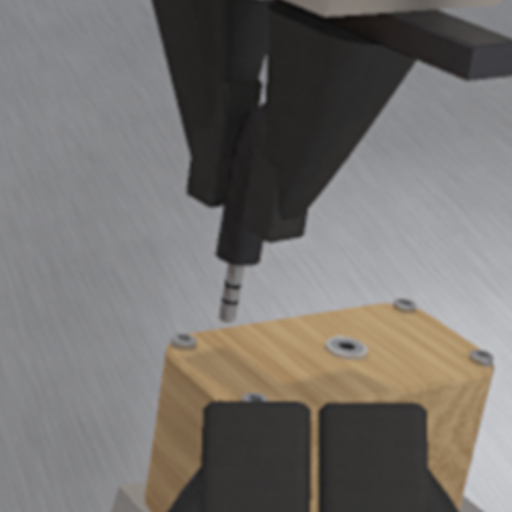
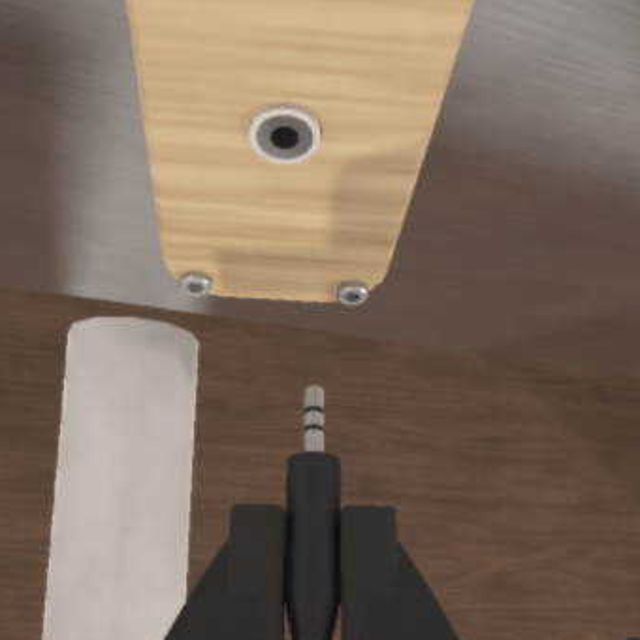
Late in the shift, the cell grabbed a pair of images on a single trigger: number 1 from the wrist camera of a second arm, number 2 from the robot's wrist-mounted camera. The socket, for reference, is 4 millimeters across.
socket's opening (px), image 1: (346, 346)
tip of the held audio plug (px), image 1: (226, 320)
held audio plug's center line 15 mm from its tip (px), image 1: (238, 252)
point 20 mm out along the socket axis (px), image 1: (363, 266)
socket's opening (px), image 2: (284, 137)
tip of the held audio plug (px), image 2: (314, 389)
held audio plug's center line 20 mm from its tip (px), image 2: (313, 494)
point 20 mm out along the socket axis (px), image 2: (281, 260)
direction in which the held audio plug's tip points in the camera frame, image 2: [0.02, -0.91, 0.40]
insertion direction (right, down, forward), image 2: [0.02, -0.92, 0.38]
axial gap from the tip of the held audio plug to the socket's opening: 16.5 mm
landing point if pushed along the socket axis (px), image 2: (314, 310)
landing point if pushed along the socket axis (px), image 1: (214, 392)

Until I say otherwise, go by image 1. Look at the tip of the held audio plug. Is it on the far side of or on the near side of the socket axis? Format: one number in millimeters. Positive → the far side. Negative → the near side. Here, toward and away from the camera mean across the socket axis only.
-33.0

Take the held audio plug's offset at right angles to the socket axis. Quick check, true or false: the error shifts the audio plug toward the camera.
True
